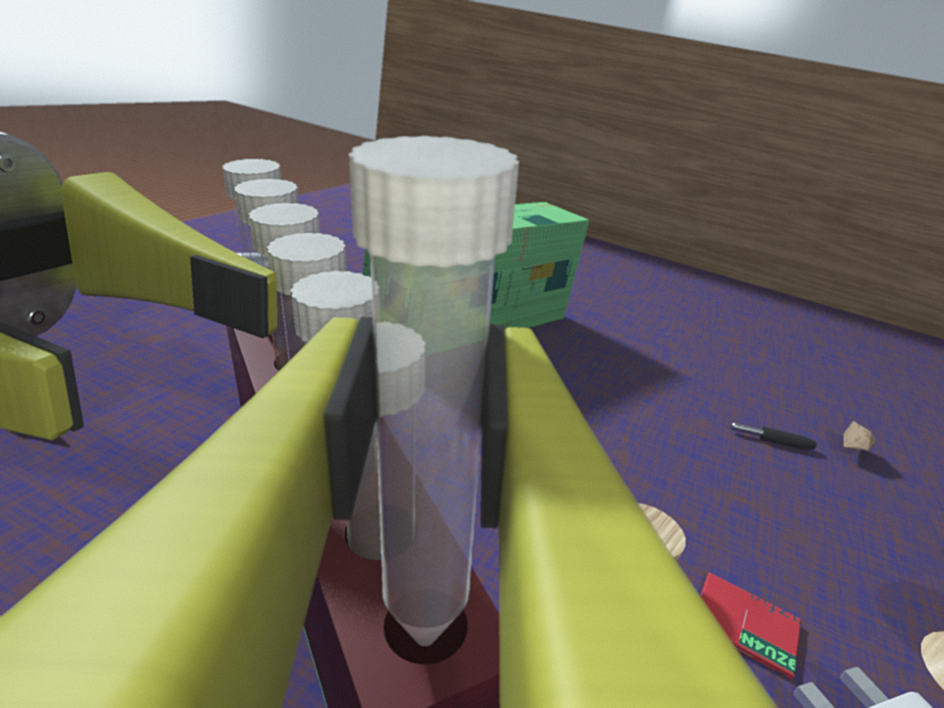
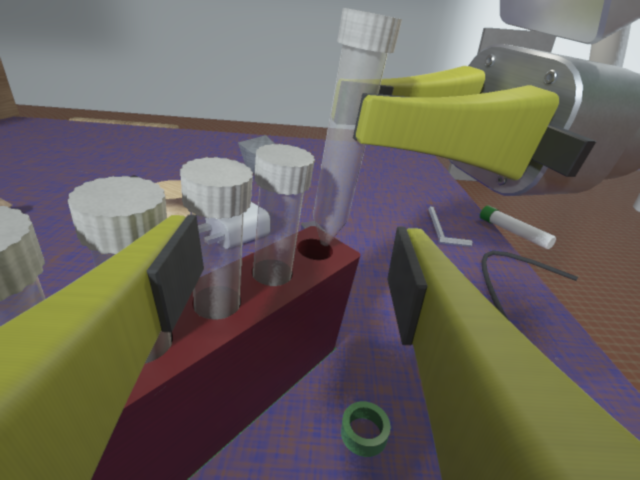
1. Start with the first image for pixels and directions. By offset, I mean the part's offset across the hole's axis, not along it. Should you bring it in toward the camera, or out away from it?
Out away from it
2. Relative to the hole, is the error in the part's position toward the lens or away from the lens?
Toward the lens
